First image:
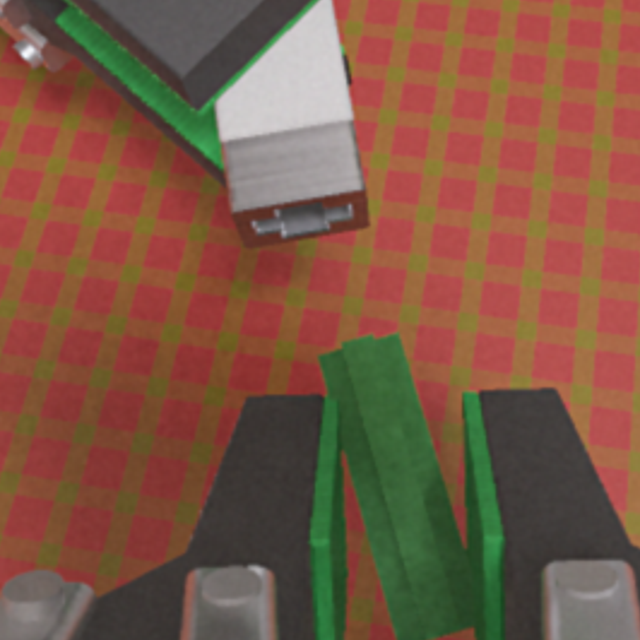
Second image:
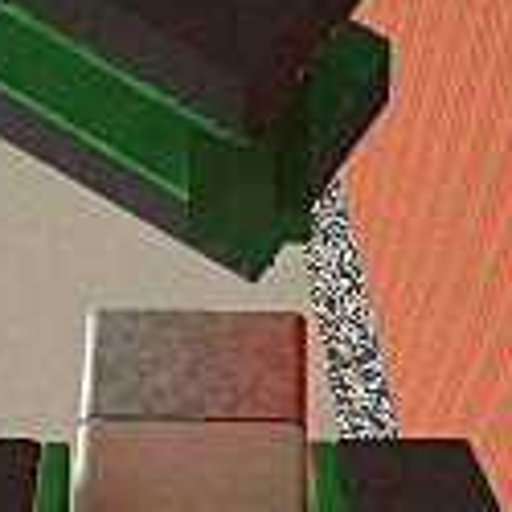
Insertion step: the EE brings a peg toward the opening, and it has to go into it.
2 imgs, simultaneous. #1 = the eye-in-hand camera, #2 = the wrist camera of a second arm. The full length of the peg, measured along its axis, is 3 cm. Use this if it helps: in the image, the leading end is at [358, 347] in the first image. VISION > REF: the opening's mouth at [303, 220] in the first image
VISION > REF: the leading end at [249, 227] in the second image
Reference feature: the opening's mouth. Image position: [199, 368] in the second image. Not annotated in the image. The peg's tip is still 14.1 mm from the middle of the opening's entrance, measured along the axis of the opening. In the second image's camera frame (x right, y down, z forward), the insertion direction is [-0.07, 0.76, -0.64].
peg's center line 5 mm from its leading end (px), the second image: [250, 176]
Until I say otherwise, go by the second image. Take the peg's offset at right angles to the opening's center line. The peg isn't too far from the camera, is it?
Yes, it is.
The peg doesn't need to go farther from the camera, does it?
No, it doesn't.
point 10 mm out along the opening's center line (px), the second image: [204, 246]
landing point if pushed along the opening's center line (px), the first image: [336, 223]
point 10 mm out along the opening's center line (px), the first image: [317, 309]
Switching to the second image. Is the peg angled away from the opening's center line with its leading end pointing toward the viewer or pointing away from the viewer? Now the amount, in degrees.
toward, 6°
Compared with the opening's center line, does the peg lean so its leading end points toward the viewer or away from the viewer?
toward
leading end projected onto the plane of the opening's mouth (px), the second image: [246, 395]
